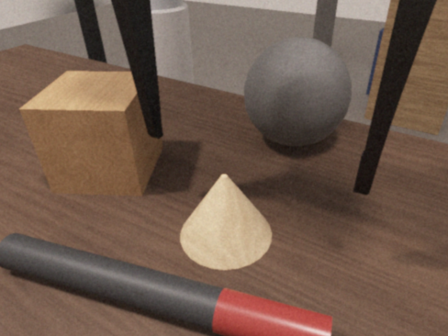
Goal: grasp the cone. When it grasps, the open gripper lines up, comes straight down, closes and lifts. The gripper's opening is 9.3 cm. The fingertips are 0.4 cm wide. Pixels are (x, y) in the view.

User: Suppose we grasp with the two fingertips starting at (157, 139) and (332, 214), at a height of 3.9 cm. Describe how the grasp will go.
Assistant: The fingers miss it, and close on air.
